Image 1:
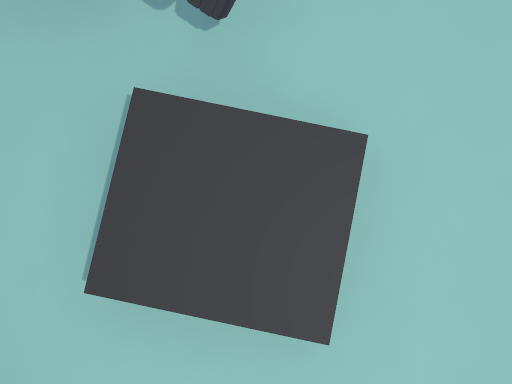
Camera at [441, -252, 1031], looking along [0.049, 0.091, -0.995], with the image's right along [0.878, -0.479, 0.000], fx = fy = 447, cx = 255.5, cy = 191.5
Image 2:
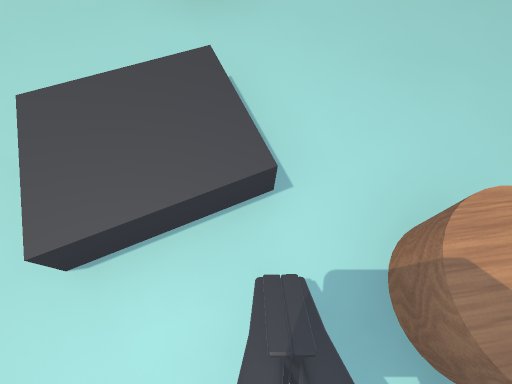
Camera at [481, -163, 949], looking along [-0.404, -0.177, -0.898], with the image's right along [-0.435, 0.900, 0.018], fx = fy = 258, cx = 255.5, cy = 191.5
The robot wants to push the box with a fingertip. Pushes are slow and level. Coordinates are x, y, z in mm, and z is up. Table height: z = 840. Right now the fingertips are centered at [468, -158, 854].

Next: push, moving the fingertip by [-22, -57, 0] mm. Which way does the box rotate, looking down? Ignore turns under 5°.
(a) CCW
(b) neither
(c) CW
b
